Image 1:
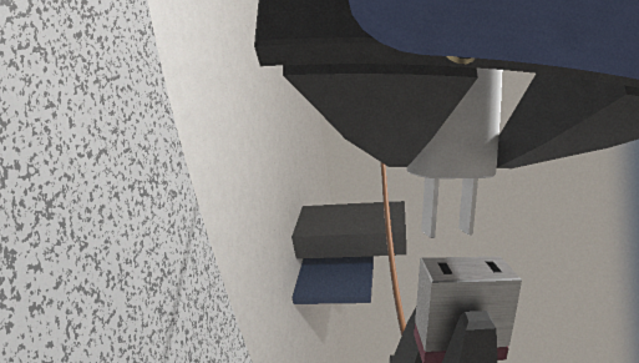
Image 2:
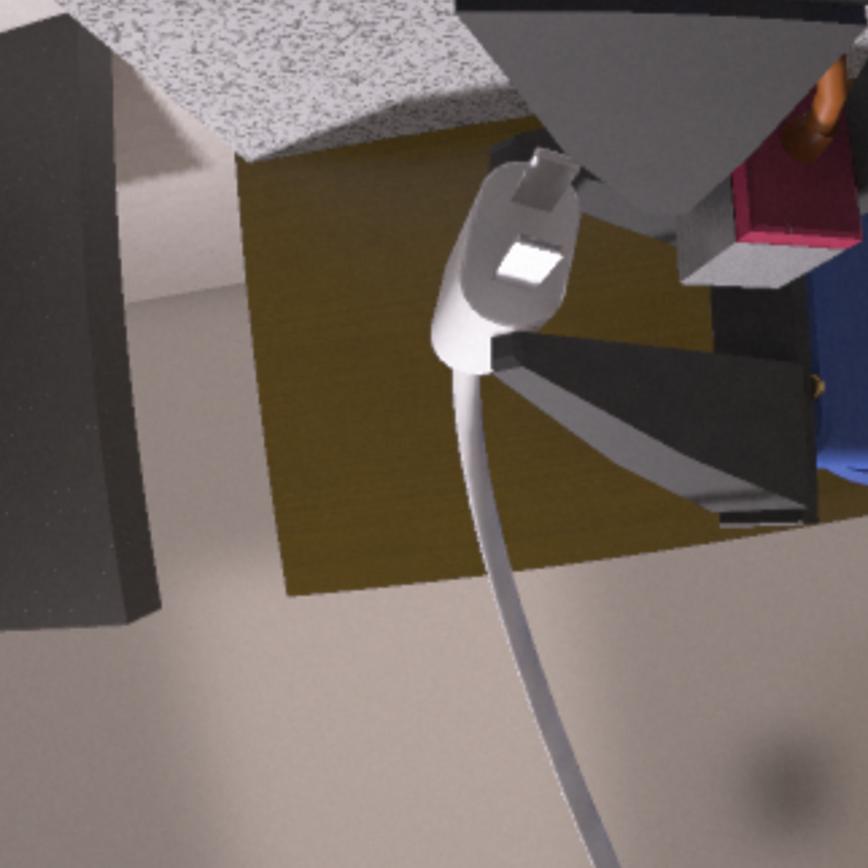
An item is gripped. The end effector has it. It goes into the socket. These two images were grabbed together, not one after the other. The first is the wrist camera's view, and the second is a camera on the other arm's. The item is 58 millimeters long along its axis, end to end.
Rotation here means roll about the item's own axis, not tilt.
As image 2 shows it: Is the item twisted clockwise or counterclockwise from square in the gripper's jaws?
Clockwise

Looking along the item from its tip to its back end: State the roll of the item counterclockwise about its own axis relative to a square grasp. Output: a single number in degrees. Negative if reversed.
-13

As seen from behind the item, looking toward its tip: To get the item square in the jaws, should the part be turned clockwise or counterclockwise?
Clockwise

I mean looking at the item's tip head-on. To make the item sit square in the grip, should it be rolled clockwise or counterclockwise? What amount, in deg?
Counterclockwise, 13°
